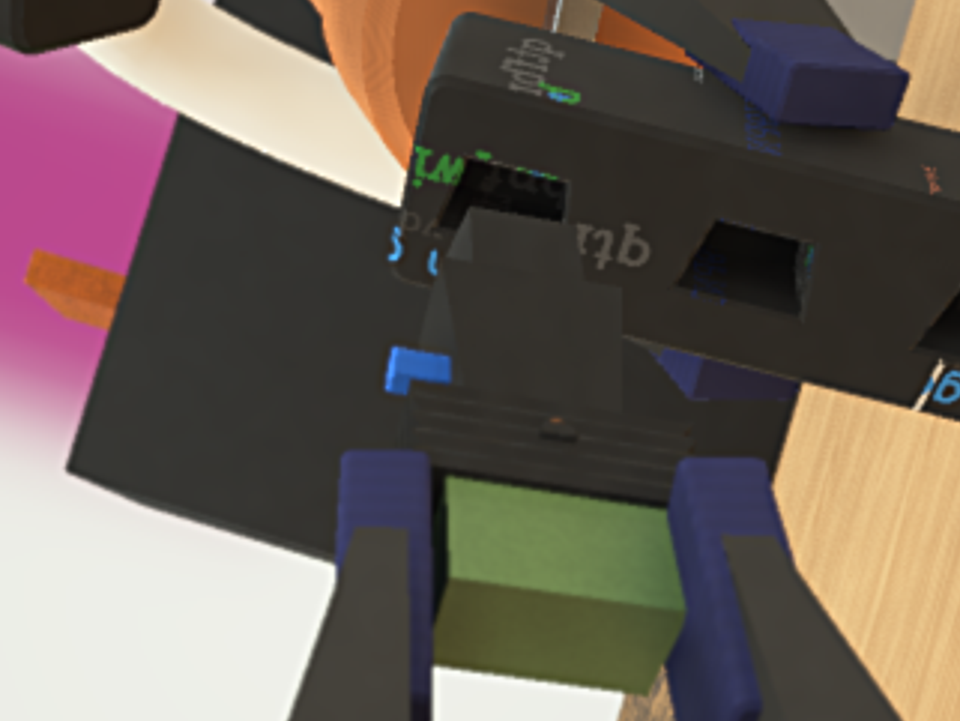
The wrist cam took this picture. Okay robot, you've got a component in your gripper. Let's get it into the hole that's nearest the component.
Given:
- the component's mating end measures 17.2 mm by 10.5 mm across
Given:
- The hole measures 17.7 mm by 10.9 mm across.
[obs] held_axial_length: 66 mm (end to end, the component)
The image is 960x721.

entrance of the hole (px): (507, 208)
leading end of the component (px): (511, 250)
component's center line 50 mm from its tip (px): (540, 517)
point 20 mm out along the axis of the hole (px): (490, 280)
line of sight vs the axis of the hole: 27°
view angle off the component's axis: 31°
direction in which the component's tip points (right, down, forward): [0.02, -0.68, 0.73]
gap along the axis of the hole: 18.3 mm
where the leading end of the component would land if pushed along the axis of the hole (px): (526, 186)
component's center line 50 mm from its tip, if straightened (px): (456, 495)
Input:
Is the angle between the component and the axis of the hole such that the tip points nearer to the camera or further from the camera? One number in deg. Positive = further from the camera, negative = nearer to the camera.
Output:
-1
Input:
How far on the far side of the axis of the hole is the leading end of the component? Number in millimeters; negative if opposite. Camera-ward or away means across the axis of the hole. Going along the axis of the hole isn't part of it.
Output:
-3.8
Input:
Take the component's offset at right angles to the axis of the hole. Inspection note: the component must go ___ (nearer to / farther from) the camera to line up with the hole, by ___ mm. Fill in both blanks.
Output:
Farther from, 3.8 mm
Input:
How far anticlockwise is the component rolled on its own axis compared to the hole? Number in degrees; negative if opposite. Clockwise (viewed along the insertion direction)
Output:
-1
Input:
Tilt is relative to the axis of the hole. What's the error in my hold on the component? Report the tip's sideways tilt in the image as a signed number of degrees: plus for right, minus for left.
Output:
-10°
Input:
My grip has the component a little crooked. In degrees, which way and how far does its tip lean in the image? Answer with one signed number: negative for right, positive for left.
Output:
10°
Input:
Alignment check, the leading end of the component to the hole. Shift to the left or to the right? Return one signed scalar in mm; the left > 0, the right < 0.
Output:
1.8
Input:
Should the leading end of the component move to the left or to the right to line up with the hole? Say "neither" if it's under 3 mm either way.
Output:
neither
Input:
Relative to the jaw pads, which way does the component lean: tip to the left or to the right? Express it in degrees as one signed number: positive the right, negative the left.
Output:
0
